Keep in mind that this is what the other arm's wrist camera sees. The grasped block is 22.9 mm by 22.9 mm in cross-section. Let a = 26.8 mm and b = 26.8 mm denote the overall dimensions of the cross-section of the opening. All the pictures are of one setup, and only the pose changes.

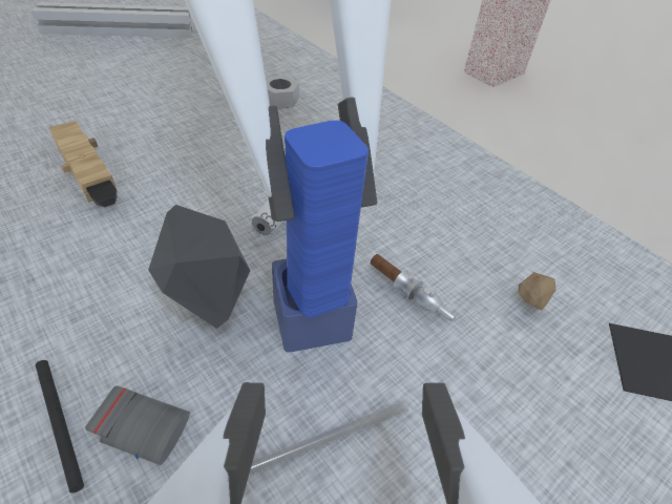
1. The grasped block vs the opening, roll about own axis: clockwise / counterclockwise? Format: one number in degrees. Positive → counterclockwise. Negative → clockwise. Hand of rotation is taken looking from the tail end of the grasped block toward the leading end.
+12
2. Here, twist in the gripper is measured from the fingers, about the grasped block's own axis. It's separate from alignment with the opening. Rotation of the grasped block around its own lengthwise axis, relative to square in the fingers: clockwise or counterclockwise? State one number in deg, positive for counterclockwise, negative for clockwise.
+9
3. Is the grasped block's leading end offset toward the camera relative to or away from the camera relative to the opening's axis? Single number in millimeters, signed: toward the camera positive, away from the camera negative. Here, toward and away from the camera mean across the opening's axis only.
+6.9
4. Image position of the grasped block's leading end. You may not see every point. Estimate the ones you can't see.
(317, 292)
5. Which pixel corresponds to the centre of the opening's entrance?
(313, 281)
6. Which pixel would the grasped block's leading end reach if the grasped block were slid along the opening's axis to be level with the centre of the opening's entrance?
(317, 294)

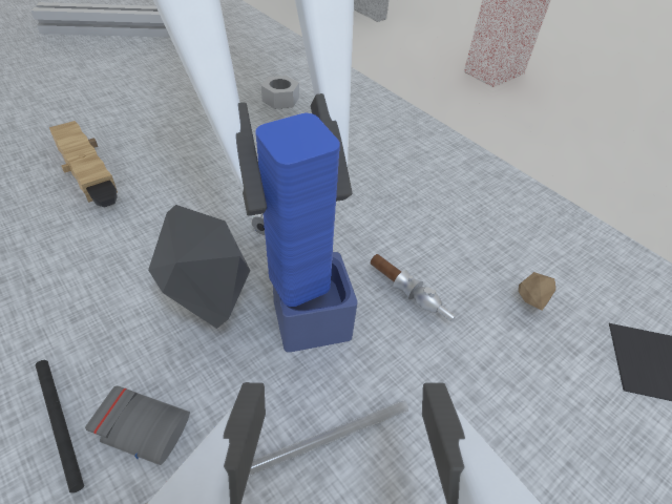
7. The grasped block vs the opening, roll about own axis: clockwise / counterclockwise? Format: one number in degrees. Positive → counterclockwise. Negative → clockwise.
+15
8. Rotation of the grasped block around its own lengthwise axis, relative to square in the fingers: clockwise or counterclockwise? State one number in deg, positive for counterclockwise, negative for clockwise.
+12
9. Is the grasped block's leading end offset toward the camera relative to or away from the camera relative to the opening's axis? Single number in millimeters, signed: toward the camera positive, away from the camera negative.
+1.3
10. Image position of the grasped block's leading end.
(299, 281)
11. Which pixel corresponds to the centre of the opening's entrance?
(313, 281)
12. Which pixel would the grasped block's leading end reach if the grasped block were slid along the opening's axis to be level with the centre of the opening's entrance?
(299, 283)

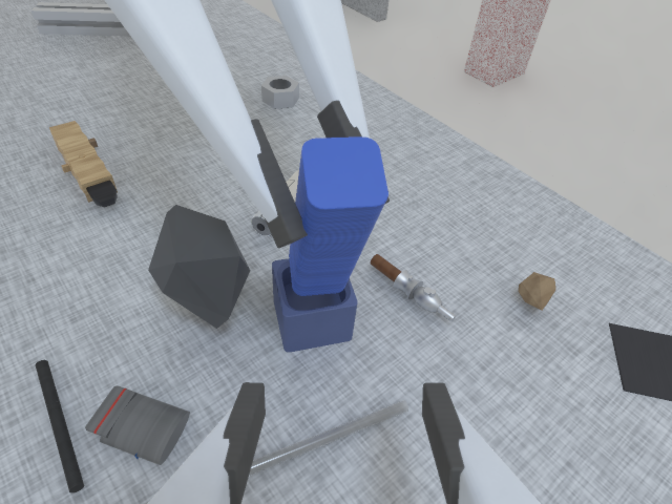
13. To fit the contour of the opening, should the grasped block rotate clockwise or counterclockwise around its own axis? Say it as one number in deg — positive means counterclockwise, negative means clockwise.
+5
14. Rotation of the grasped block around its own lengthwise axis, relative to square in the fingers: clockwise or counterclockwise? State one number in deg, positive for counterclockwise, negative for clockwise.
-25
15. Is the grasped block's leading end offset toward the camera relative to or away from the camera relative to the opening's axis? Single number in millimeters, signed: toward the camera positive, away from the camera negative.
+4.8
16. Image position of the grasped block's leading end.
(317, 269)
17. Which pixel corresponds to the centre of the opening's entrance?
(313, 281)
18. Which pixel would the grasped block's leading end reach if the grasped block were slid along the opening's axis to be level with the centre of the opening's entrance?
(316, 290)

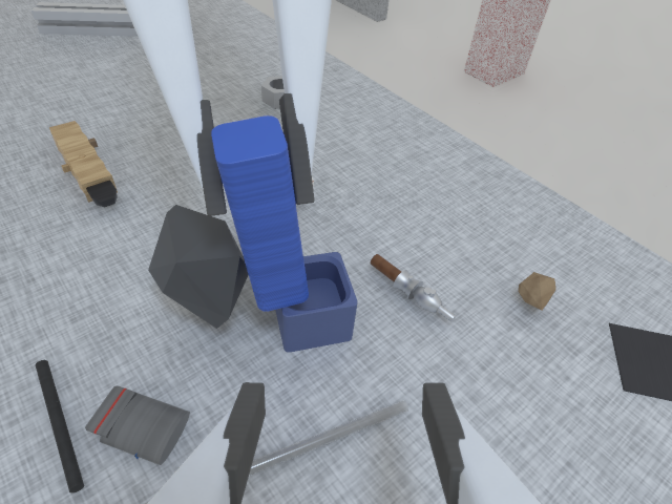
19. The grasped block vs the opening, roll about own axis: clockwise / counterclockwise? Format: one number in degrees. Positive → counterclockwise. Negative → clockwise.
+1
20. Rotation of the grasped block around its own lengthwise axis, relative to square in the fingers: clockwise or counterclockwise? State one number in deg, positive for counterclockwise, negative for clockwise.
0
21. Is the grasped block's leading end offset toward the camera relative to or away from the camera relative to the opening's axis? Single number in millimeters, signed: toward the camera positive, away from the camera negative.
+4.4
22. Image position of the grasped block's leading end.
(280, 287)
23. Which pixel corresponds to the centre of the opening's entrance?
(313, 281)
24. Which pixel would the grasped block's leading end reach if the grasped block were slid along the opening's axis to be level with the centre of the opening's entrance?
(280, 289)

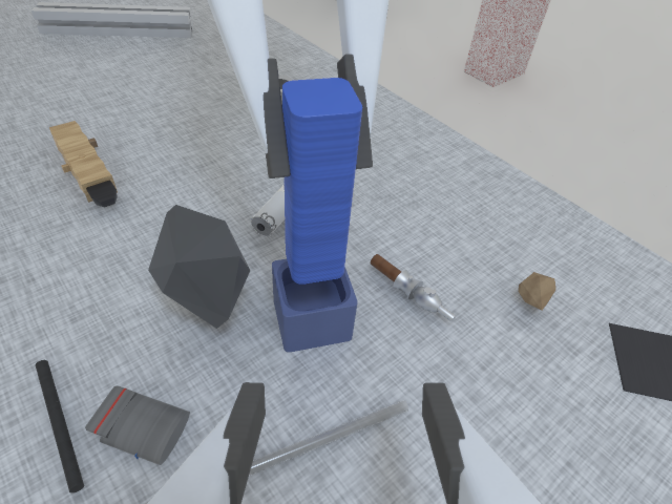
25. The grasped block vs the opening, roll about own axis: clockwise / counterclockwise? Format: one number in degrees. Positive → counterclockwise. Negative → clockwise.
0
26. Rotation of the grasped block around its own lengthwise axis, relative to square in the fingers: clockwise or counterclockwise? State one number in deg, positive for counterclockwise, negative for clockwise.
0
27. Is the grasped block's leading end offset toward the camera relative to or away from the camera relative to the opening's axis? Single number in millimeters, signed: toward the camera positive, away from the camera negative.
0.0
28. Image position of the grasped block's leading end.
(314, 262)
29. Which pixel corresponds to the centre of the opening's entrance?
(313, 281)
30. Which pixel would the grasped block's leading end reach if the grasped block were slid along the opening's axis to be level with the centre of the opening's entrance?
(313, 281)

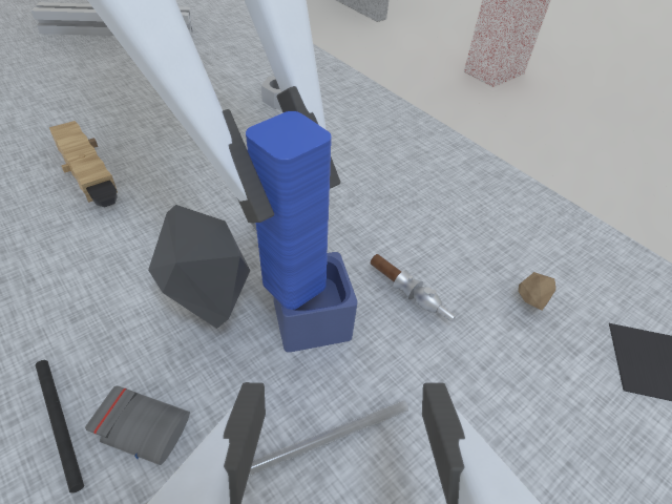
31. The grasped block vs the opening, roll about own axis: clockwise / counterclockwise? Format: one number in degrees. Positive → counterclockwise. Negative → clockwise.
+27
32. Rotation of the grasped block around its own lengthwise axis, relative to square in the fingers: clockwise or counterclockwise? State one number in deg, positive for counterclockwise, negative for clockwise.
+3
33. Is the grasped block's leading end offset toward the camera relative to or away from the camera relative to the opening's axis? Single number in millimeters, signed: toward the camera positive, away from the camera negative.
+2.2
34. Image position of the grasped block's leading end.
(294, 284)
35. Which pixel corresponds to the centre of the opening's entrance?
(313, 281)
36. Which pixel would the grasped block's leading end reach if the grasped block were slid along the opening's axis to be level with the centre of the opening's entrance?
(294, 285)

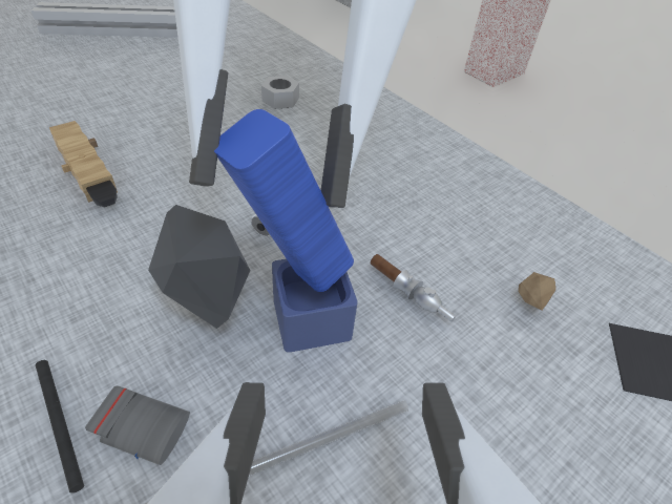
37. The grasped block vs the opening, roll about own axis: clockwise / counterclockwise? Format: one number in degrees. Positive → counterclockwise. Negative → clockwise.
+26
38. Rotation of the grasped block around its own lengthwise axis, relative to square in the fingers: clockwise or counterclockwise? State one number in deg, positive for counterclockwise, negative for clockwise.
+28
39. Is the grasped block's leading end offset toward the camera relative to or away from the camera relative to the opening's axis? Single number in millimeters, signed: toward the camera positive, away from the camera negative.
-6.0
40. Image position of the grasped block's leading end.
(323, 265)
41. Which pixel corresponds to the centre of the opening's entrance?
(313, 281)
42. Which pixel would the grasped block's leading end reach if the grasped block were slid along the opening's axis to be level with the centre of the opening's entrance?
(323, 272)

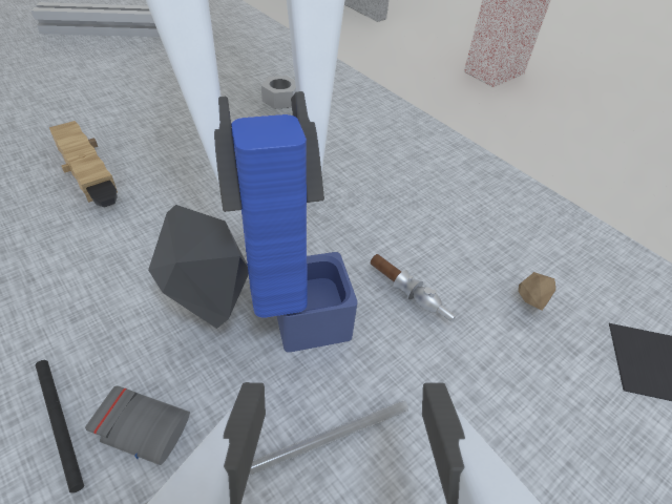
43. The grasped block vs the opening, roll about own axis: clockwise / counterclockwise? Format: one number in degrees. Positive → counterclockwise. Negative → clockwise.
-1
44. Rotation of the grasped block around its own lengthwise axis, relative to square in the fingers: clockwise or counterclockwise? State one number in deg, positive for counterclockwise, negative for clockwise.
0
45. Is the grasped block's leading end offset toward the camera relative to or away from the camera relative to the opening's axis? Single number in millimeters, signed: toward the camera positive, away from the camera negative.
+9.2
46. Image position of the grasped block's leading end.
(278, 296)
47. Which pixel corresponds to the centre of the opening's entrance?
(313, 281)
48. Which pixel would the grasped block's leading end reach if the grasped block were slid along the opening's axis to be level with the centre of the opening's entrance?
(278, 297)
